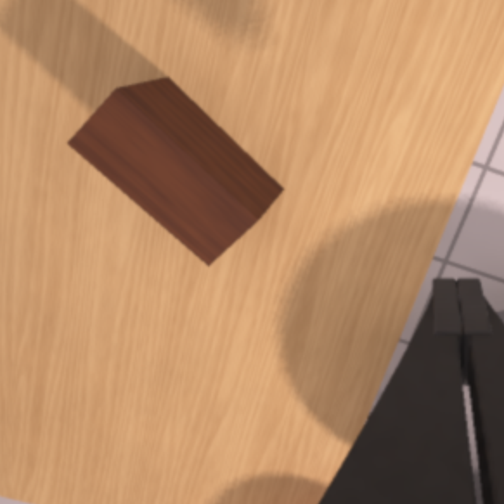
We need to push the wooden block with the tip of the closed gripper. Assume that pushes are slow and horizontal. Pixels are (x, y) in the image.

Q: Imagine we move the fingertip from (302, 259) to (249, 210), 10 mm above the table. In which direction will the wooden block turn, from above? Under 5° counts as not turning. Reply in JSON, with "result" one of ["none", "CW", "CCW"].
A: {"result": "none"}
